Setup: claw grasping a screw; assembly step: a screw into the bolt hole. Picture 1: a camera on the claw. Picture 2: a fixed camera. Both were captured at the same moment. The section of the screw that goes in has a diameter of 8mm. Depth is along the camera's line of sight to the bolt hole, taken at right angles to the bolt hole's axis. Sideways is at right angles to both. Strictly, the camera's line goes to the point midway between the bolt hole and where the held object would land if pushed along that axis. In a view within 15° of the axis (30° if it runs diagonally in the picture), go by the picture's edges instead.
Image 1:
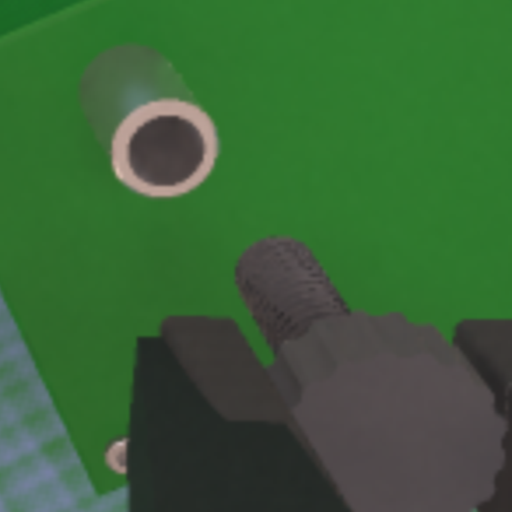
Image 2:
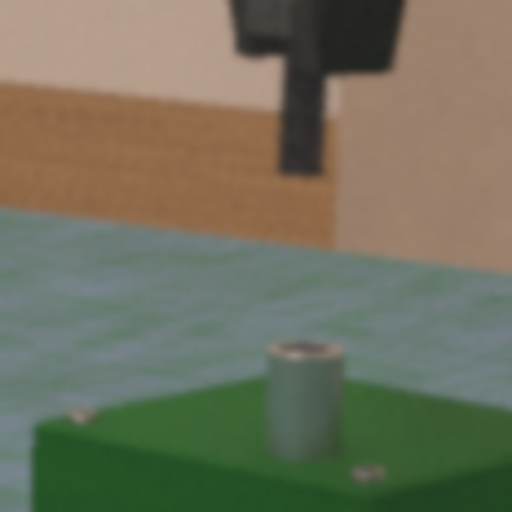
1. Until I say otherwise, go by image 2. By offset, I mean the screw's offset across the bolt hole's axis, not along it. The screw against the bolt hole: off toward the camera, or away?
away
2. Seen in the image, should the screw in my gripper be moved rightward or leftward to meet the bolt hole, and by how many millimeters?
Rightward, 1.5 mm
